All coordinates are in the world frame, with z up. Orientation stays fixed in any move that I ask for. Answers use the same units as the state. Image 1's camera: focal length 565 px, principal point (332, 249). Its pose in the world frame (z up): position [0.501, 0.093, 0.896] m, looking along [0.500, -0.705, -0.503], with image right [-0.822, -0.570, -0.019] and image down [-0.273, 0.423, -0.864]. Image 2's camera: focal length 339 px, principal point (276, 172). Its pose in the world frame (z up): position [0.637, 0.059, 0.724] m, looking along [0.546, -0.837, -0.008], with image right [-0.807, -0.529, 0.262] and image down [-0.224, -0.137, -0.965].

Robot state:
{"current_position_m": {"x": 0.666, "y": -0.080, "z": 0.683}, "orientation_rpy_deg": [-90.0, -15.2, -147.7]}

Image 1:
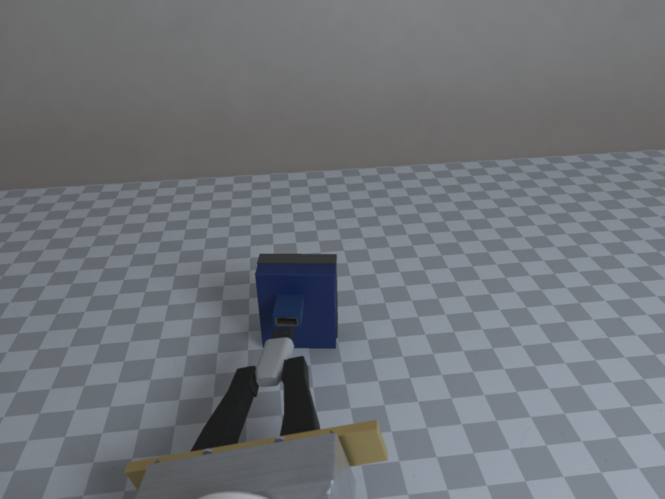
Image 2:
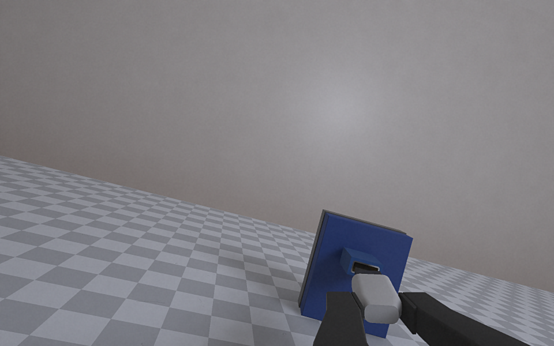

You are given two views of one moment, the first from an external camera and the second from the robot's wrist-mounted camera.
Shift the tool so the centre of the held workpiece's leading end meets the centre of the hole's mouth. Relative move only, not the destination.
{"x": 0.003, "y": -0.006, "z": 0.001}
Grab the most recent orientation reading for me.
[-90.0, -15.2, -147.7]
